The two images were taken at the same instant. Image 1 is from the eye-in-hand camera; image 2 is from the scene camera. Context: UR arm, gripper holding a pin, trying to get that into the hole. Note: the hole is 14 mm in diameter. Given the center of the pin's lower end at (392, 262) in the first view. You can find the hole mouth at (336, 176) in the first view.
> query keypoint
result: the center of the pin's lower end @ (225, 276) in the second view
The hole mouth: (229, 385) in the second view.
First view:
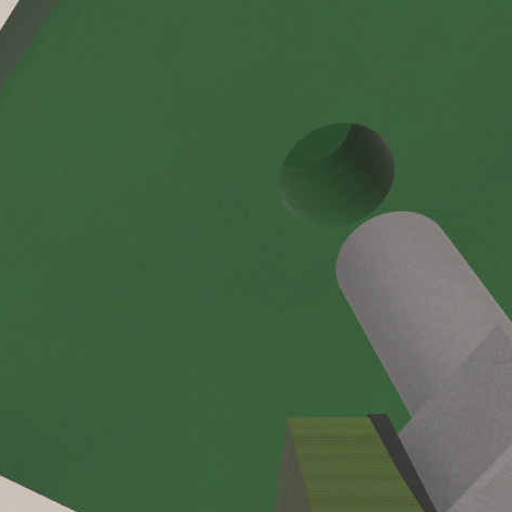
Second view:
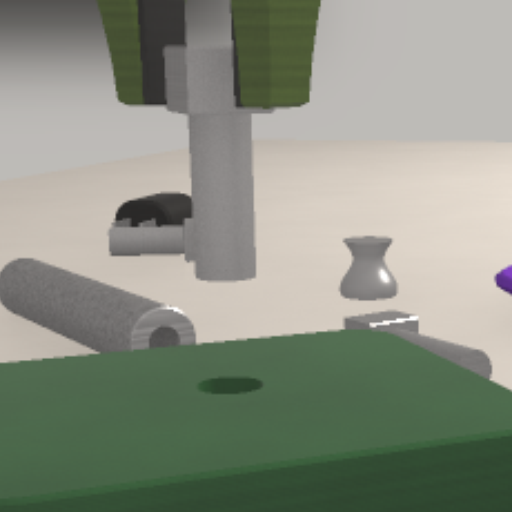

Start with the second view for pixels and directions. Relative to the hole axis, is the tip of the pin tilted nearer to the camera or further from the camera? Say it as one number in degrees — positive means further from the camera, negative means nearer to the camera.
0
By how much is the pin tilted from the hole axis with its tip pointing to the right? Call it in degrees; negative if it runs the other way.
0
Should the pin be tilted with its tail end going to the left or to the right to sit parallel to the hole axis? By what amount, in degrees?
0°
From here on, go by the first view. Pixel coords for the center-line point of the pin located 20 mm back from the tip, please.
(456, 361)
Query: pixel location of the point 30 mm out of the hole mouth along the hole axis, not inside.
(412, 297)
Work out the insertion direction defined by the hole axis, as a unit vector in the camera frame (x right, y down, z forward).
[-0.01, -0.48, 0.88]
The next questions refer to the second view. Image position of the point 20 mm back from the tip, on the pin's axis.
(222, 174)
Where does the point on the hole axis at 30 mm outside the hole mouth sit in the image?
(223, 238)
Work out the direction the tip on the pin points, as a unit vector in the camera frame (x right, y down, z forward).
[0.00, 0.96, 0.29]
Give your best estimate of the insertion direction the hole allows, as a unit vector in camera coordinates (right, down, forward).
[0.01, 0.96, 0.29]
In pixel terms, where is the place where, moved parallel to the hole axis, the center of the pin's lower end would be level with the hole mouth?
(230, 385)
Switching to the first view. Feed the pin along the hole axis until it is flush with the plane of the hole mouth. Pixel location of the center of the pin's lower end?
(338, 175)
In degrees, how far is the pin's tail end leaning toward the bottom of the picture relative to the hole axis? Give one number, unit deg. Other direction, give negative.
0
